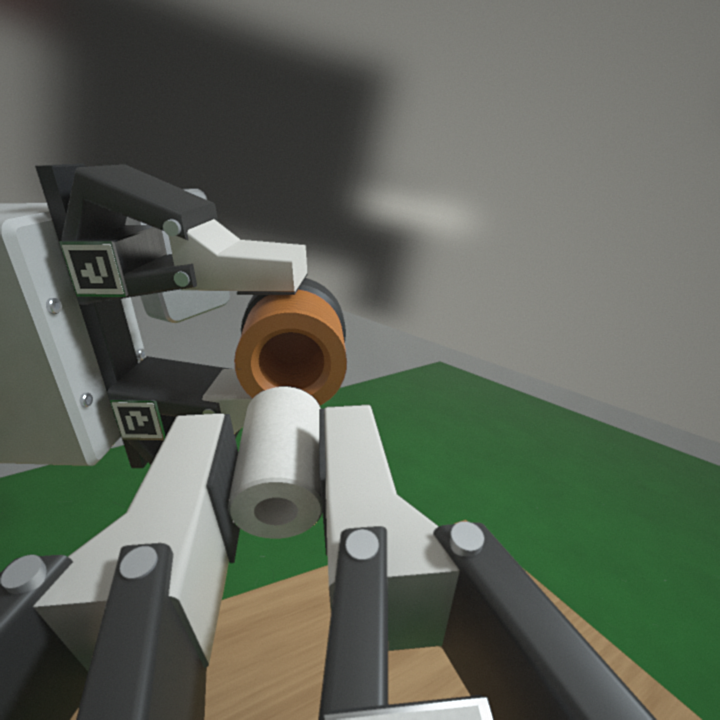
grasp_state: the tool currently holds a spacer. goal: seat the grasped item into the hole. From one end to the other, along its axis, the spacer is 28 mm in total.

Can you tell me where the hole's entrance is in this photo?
(291, 365)

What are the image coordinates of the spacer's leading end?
(284, 416)

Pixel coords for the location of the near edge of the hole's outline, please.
(294, 334)

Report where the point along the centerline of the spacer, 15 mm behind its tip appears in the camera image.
(280, 462)

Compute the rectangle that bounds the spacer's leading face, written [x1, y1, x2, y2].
[246, 387, 321, 443]

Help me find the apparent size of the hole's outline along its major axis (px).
67

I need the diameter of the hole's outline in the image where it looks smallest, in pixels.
59

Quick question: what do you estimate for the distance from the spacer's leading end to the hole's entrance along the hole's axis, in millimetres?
28.5

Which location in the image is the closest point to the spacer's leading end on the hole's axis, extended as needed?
(287, 416)

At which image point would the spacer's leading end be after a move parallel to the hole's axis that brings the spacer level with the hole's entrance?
(289, 364)

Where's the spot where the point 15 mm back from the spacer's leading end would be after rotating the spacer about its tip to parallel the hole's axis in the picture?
(280, 454)

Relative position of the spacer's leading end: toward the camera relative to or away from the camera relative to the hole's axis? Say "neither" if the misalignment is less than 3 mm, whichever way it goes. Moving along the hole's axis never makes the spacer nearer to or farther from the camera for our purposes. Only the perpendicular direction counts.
neither

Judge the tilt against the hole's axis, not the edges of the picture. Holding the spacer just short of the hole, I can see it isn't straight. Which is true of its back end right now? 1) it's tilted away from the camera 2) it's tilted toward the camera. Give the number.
1

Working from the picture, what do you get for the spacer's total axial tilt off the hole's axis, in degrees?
8
